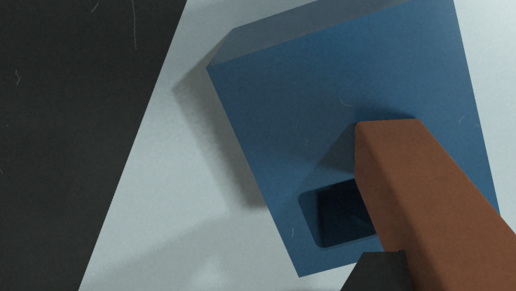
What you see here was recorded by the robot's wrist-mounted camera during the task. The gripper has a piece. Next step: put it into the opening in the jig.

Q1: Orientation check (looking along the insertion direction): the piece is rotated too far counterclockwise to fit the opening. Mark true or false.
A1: False
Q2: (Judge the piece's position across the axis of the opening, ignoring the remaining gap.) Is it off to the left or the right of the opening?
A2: right
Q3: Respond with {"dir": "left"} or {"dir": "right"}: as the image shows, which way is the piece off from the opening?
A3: {"dir": "right"}
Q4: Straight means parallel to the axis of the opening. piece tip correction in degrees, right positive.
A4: 8
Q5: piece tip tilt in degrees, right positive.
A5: -8
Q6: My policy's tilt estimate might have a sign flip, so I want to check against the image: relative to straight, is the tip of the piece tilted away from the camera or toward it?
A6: The tip is tilted away from the camera.
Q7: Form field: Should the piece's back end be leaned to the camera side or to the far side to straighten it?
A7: The back end should be leaned 2° to the far side.
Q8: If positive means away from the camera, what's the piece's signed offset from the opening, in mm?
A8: -24 mm
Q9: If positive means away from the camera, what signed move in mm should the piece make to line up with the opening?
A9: +24 mm
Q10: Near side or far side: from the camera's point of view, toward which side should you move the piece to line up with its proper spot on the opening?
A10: Far side
